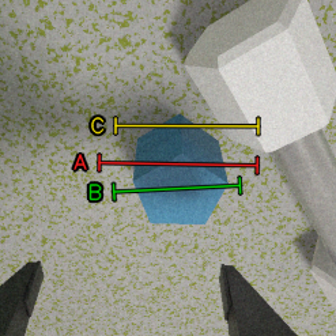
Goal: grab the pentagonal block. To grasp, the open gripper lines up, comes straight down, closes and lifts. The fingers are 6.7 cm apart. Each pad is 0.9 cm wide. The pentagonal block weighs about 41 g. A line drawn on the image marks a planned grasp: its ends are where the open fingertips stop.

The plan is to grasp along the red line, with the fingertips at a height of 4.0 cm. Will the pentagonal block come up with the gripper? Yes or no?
No
